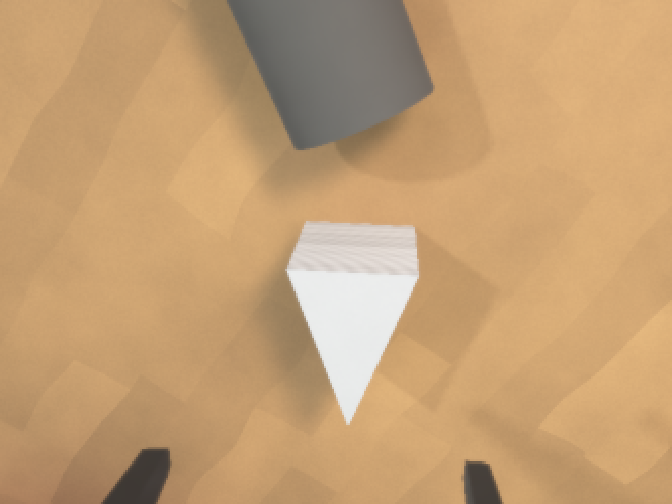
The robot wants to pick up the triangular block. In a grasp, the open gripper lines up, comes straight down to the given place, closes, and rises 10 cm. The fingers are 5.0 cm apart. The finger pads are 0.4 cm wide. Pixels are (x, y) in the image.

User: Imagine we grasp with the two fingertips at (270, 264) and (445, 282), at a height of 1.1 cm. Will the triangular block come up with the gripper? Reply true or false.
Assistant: true
